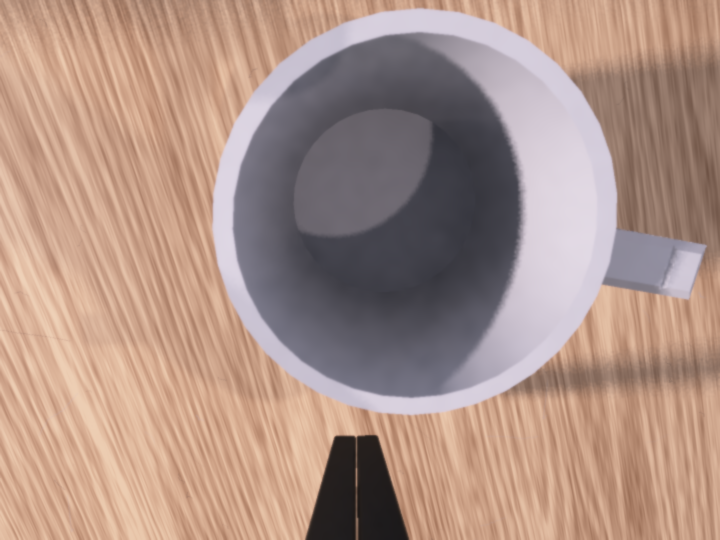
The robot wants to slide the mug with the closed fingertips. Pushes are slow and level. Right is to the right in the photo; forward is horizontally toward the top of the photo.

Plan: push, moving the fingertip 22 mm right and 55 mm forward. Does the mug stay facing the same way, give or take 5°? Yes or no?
No
